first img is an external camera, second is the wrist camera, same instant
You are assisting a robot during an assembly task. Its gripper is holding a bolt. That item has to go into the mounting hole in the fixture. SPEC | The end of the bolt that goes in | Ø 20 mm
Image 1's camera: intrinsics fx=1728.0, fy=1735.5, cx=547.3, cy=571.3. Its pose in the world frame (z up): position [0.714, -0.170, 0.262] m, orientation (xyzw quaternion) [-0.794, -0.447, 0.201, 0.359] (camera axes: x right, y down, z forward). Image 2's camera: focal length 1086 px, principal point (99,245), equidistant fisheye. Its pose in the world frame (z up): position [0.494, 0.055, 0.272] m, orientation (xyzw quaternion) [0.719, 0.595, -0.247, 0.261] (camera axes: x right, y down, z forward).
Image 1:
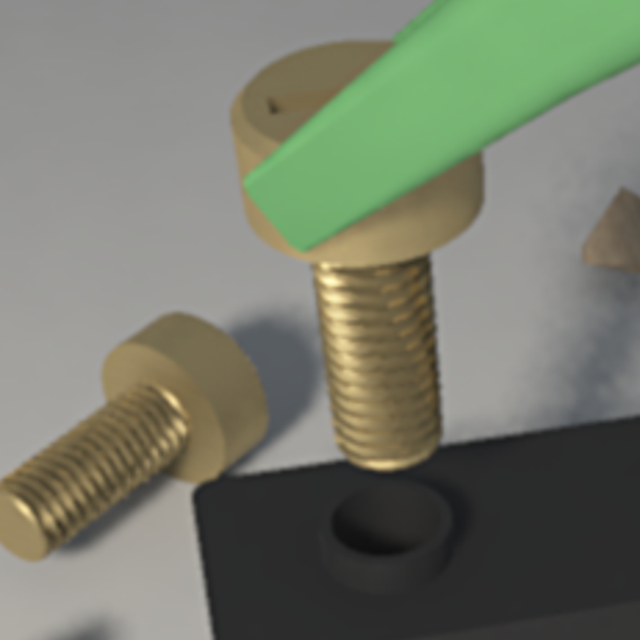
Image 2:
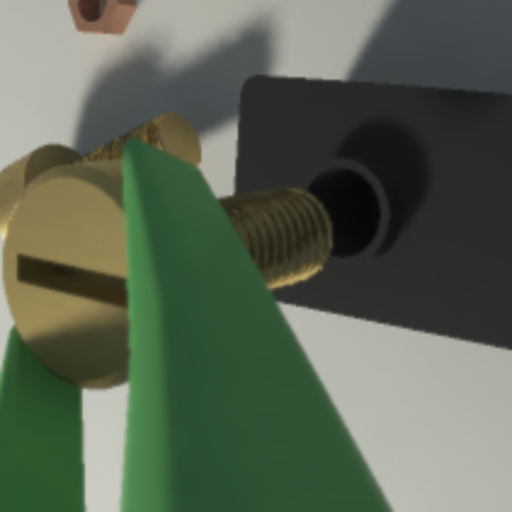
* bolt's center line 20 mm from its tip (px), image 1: (380,344)
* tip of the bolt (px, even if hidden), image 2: (295,233)
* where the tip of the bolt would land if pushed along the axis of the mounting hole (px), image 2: (345,226)
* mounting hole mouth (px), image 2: (340,212)
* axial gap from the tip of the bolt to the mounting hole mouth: 21.7 mm
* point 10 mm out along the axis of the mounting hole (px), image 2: (318,215)
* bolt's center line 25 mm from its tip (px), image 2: (223,248)
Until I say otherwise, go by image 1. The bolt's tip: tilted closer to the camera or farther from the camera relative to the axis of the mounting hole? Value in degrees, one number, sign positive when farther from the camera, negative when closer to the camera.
3
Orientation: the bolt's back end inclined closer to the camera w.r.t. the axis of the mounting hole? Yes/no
yes
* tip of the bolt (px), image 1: (389,435)
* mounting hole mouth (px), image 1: (385,520)
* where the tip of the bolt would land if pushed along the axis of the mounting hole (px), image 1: (396,529)
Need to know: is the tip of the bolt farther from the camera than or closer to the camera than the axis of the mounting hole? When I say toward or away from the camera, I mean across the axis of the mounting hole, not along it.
closer
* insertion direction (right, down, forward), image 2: [0.67, -0.08, 0.74]
